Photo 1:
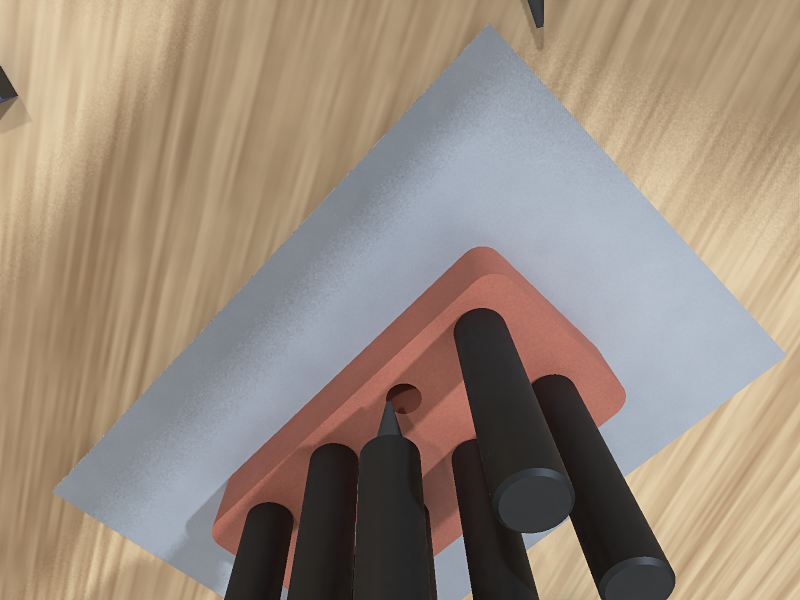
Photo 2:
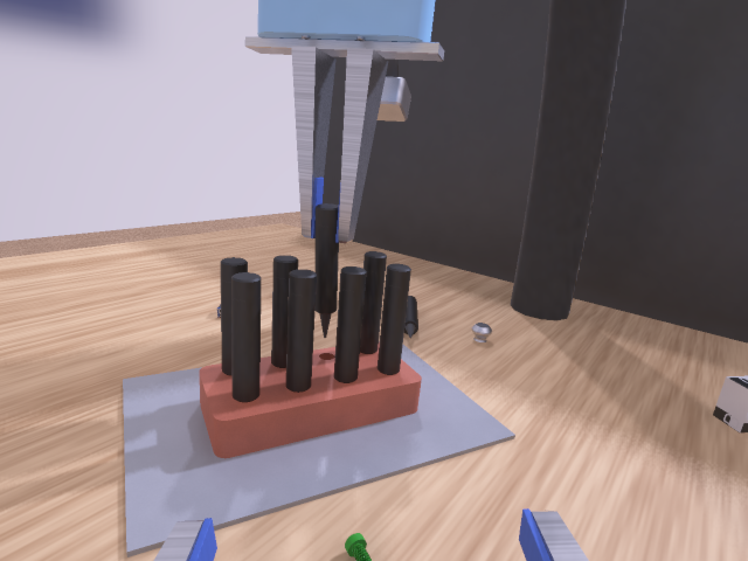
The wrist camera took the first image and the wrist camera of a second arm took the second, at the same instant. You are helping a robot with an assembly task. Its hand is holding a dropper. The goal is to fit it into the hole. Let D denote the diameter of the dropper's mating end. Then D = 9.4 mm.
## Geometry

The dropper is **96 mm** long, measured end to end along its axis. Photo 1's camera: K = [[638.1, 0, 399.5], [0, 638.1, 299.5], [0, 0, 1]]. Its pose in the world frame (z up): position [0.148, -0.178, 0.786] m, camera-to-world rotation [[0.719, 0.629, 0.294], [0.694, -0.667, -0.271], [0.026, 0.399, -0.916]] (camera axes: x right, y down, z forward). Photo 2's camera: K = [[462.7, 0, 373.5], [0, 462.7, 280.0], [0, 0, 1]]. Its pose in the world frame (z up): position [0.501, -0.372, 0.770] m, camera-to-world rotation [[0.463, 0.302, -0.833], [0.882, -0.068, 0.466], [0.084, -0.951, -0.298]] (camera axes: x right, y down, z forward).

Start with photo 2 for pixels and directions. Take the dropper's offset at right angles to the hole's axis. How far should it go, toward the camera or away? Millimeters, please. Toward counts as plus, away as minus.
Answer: +7.0 mm
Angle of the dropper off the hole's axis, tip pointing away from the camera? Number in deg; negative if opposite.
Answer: 4
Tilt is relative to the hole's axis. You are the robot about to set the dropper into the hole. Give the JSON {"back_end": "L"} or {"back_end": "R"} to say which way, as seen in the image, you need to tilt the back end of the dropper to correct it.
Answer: {"back_end": "R"}
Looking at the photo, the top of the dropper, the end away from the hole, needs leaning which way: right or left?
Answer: right
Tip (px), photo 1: [389, 403]
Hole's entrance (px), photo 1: [403, 398]
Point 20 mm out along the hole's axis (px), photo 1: [406, 437]
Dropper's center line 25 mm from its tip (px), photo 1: [390, 464]
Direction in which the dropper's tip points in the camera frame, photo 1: [-0.03, -0.47, 0.88]
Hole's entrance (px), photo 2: [327, 356]
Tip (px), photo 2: [325, 337]
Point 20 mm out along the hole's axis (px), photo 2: [328, 330]
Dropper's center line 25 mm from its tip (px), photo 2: [325, 306]
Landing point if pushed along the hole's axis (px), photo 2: [324, 351]
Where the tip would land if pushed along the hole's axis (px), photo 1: [388, 383]
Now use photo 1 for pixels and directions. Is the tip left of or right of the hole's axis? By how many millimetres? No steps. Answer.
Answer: 4.5 mm left
